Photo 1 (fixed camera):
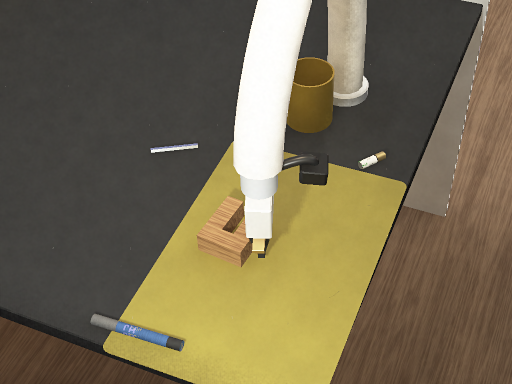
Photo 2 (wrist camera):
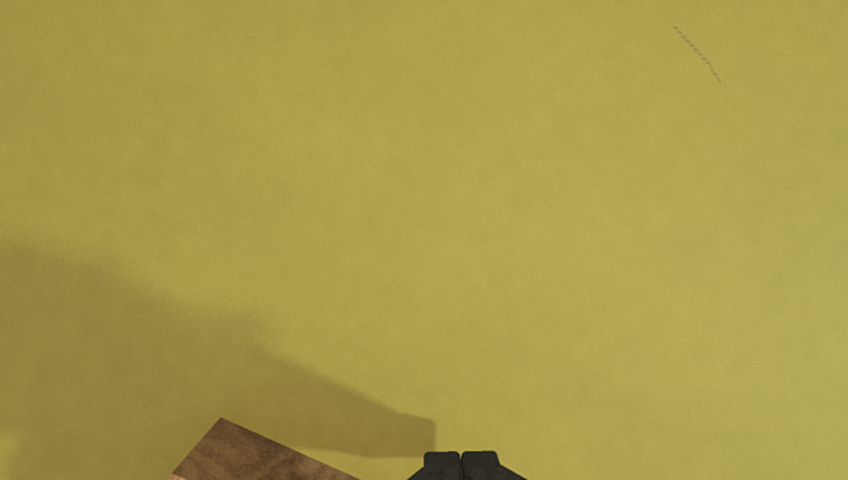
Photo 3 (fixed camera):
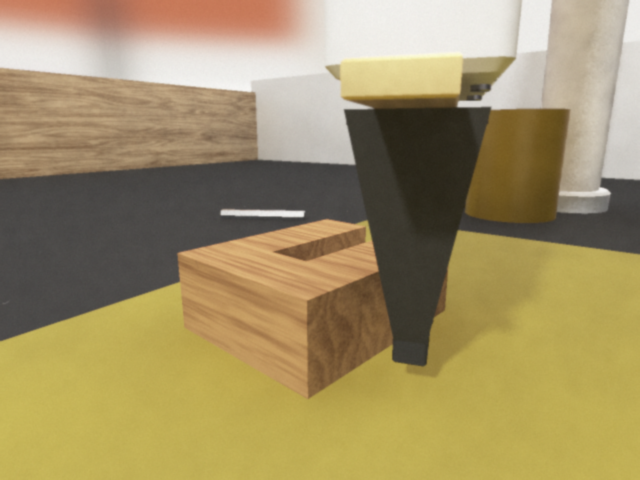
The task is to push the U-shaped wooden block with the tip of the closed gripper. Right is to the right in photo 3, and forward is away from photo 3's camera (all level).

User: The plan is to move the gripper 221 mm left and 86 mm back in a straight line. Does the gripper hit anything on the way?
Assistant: Yes.
